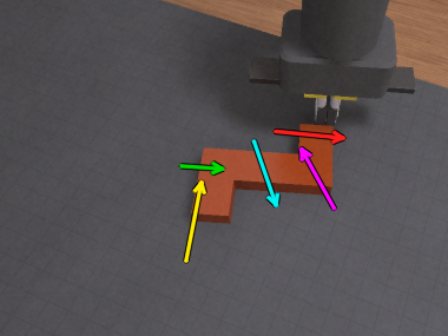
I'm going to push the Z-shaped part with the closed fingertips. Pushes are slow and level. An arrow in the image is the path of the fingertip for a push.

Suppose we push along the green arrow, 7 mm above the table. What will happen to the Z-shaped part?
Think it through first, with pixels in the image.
The push goes from (181, 166) to (222, 168).
In the image, it goes mostly right.
The center of mass is at (266, 171).
The push's line passes through the center of mass.
Pushing right, through the center of mass, slides it with almost no turn.
Answer: It slides along with almost no turn.
